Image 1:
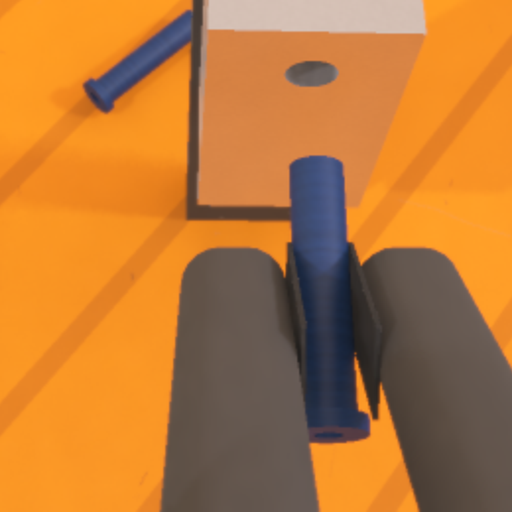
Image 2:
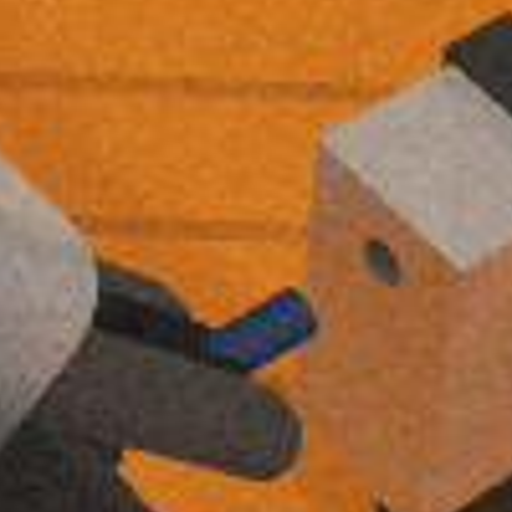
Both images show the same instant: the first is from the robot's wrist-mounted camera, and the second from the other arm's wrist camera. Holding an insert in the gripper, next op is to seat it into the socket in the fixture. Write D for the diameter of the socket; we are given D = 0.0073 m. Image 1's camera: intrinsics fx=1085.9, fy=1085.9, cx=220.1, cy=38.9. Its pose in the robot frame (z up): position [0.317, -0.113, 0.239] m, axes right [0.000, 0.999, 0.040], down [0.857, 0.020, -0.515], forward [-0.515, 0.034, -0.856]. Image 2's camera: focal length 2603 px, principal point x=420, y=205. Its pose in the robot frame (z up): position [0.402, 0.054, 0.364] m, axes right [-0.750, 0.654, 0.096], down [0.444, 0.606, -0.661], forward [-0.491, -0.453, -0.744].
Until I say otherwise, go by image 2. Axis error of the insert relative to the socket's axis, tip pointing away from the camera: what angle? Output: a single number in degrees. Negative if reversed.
0
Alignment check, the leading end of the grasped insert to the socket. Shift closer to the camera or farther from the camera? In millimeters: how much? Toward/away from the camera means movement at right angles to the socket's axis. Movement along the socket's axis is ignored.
0 mm
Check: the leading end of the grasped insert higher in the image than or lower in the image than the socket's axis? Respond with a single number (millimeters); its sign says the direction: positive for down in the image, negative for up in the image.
0
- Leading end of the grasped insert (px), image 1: x=316, y=167
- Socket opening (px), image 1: x=311, y=74
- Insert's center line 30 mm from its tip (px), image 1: x=327, y=408
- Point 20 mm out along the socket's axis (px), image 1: x=318, y=213
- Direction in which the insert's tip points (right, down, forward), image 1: [0.00, -0.86, 0.52]
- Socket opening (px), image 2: x=382, y=262
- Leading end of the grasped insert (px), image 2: x=300, y=311
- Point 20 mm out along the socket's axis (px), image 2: x=260, y=335
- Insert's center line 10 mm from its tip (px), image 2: x=237, y=349
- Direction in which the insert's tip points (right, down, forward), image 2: [0.75, -0.44, 0.49]
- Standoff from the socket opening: 14 mm
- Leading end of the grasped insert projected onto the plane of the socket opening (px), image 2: x=382, y=262
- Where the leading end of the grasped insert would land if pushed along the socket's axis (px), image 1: x=311, y=74
